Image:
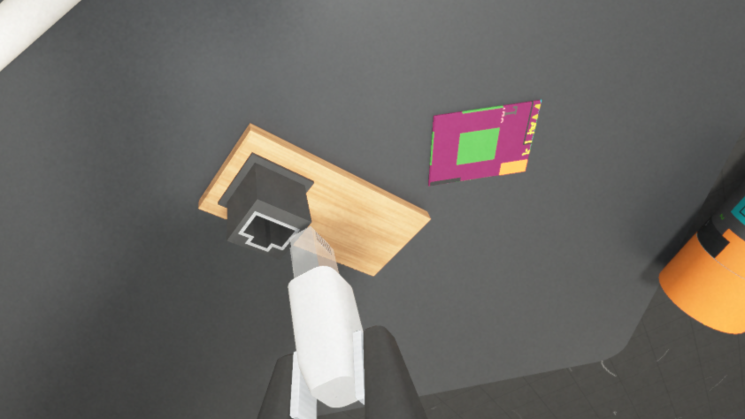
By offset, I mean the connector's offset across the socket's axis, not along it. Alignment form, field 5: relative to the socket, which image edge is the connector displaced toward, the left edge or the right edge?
Right edge
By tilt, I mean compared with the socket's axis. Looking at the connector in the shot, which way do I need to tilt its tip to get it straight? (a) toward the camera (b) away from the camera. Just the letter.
b
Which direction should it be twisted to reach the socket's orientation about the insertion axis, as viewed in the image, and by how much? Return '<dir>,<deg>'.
counterclockwise,23
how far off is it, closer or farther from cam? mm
farther, 4.7 mm
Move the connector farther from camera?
No
